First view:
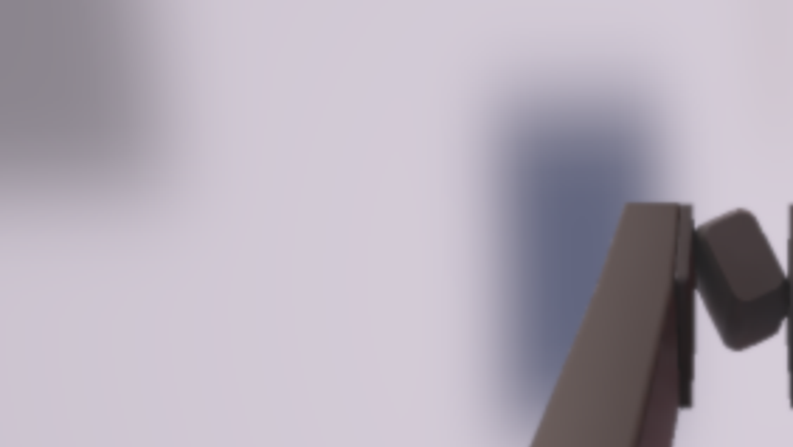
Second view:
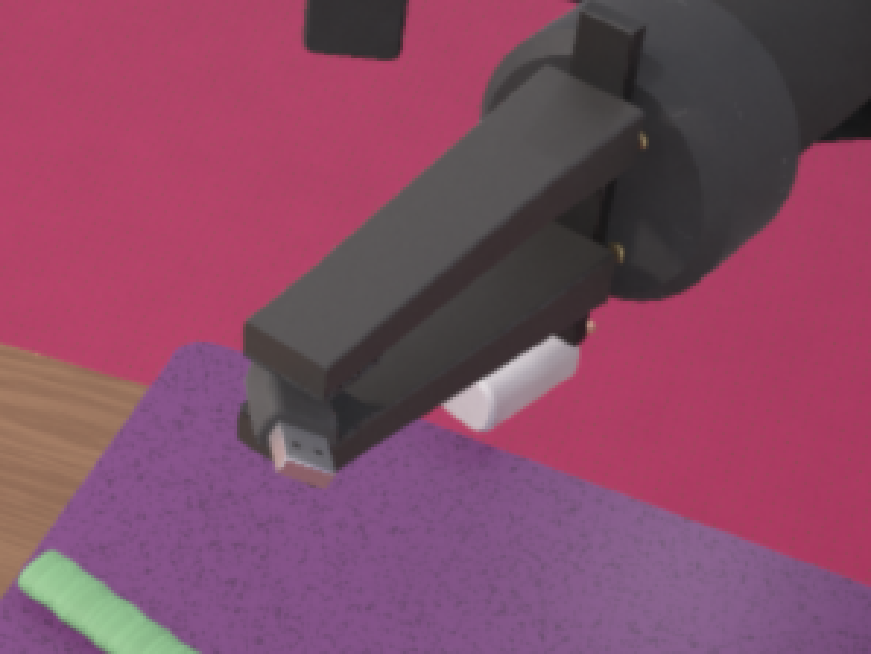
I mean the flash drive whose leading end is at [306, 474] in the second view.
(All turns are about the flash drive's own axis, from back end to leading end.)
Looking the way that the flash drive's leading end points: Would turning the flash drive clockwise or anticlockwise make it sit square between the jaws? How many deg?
26.0 deg clockwise
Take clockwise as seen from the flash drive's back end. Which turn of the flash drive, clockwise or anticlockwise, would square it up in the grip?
clockwise
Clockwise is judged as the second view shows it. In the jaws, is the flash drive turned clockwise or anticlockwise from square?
clockwise
